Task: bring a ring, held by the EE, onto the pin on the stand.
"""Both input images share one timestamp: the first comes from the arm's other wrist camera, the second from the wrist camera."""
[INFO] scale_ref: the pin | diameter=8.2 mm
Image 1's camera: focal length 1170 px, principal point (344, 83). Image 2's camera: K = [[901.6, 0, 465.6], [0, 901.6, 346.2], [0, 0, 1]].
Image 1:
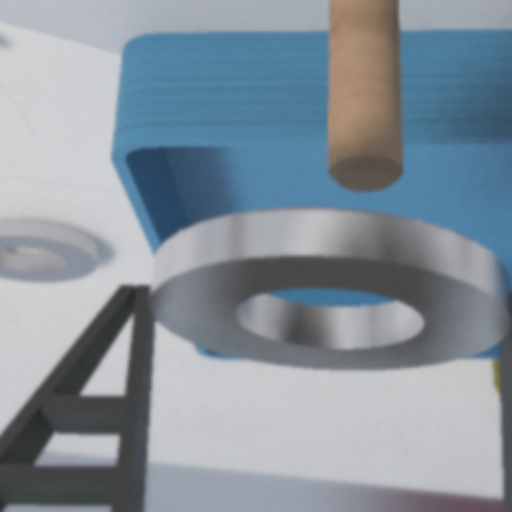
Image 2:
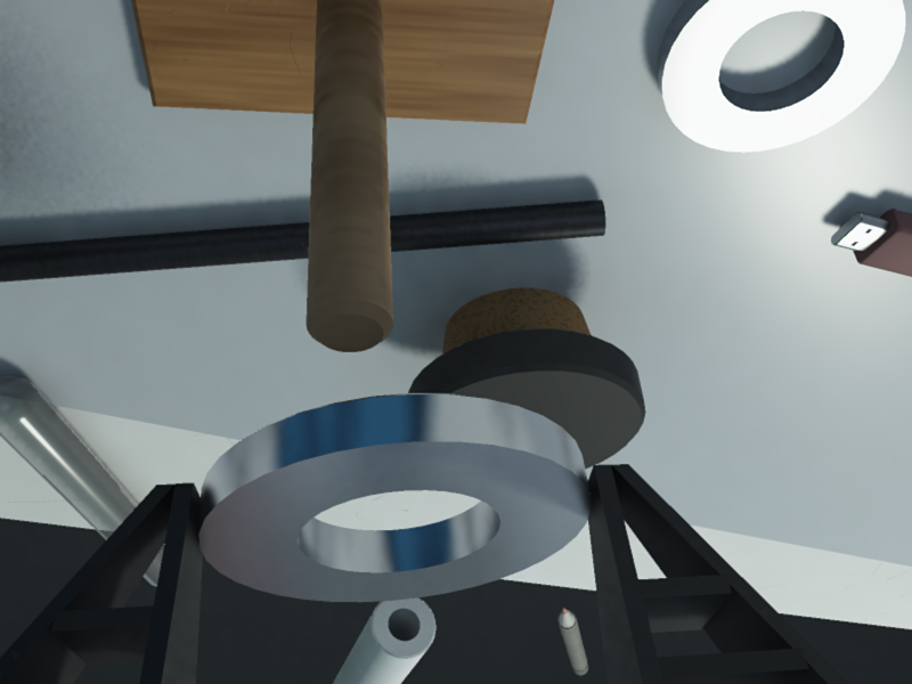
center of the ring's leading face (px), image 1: (331, 277)
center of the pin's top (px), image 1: (365, 180)
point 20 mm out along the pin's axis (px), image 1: (367, 364)
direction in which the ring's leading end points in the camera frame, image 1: [0.05, -0.87, 0.49]
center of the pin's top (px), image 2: (350, 333)
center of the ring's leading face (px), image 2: (396, 490)
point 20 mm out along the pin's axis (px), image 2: (350, 534)
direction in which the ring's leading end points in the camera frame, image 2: [-0.12, -0.82, 0.56]
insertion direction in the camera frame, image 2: [-0.07, -0.82, 0.56]
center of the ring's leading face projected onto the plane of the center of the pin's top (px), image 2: (392, 369)
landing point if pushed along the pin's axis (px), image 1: (332, 154)

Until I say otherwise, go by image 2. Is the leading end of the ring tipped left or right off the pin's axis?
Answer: left

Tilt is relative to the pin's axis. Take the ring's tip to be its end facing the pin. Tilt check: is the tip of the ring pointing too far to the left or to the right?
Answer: left

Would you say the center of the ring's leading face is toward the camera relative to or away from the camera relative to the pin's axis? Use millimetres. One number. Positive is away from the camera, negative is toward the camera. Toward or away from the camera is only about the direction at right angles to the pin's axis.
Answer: 6.2

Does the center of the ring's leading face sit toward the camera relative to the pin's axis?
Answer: no
